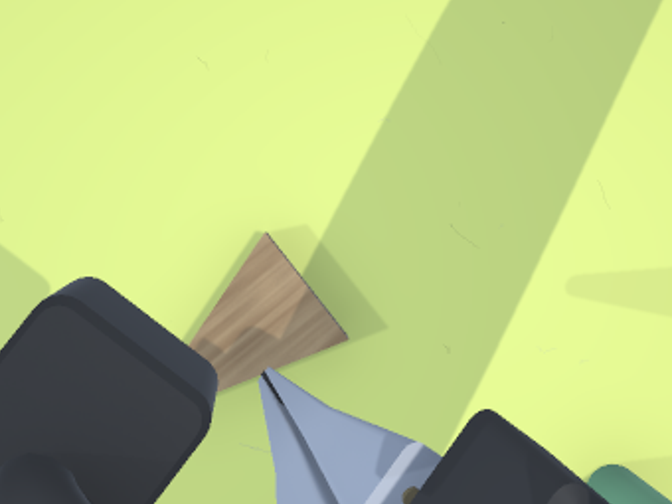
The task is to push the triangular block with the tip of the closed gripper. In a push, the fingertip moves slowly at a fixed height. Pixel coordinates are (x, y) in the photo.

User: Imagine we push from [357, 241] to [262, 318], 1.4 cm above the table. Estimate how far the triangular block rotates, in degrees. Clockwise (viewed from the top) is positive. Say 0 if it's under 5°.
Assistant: 0
